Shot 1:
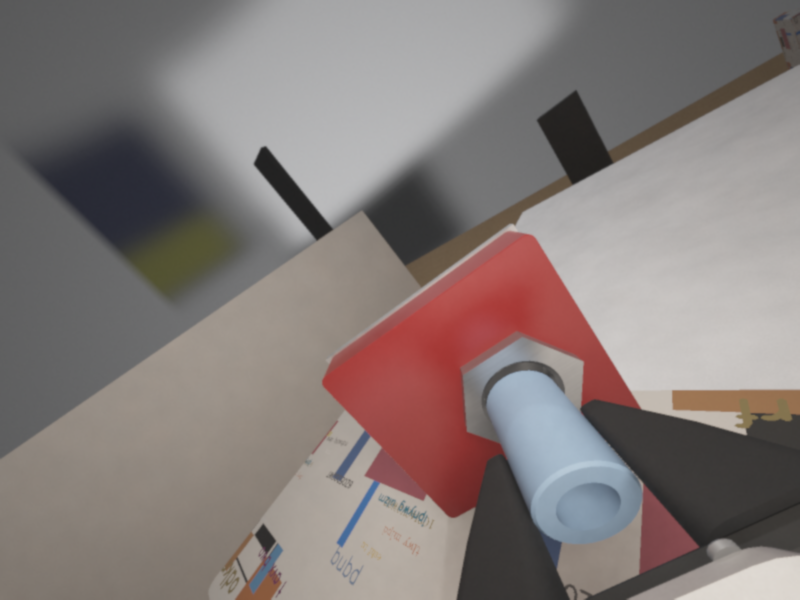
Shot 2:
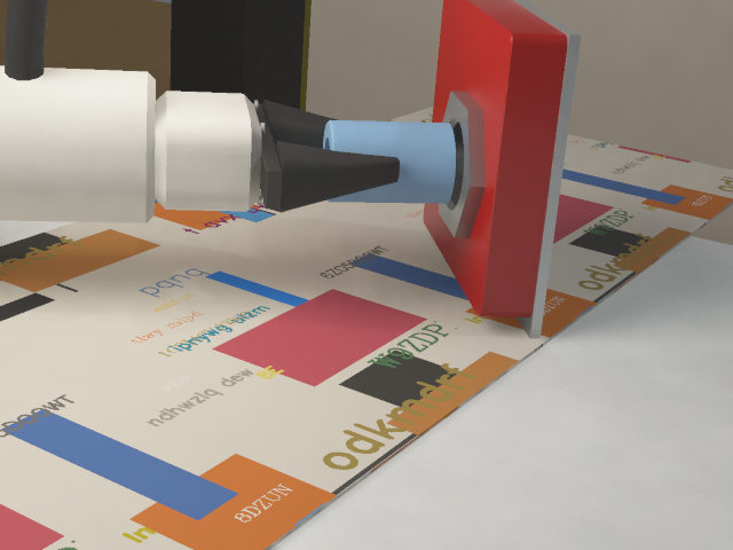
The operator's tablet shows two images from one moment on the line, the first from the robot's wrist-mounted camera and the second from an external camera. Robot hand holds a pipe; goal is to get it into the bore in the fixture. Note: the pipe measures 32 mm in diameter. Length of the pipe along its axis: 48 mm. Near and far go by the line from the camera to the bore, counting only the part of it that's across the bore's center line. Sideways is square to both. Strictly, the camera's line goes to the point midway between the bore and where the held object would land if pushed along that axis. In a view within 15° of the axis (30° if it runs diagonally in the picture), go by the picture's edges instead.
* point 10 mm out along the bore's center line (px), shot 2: x=427, y=163
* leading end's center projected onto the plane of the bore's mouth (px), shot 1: x=521, y=399
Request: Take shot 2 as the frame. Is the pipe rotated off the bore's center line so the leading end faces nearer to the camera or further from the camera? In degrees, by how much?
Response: 0 degrees
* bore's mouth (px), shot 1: x=523, y=397
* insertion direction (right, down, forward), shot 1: [0.00, -0.29, 0.96]
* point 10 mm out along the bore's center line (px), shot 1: x=532, y=412
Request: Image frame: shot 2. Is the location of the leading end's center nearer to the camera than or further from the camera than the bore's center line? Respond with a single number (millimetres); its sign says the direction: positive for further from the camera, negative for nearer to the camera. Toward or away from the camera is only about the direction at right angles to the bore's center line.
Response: 1.2
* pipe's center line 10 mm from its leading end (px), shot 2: x=421, y=162
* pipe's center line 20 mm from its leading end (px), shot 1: x=543, y=436
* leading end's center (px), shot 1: x=522, y=402
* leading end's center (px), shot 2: x=446, y=163
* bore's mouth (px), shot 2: x=452, y=163
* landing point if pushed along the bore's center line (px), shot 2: x=451, y=163
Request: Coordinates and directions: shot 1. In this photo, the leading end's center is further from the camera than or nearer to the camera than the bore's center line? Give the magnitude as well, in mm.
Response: 0.3 mm further
